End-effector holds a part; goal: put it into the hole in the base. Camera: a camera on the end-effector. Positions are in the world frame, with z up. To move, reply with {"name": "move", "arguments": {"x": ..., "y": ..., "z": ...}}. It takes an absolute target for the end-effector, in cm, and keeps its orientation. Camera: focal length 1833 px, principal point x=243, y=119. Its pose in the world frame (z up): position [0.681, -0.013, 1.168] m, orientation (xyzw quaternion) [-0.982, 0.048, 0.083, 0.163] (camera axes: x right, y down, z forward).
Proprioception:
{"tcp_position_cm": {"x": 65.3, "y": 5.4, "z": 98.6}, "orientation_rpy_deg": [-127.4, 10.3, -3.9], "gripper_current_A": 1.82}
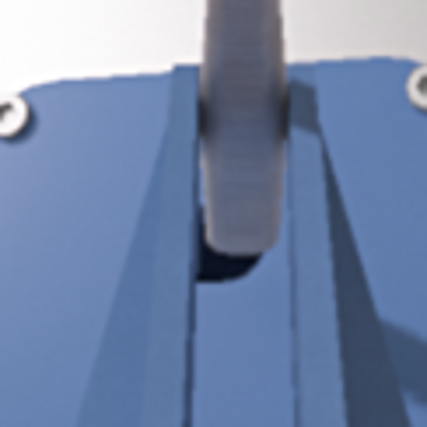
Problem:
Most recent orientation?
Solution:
[-127.4, 10.3, -3.9]
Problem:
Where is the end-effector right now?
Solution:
{"x": 65.3, "y": 5.4, "z": 98.6}
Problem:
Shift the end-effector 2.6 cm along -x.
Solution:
{"name": "move", "arguments": {"x": 62.7, "y": 5.4, "z": 98.6}}
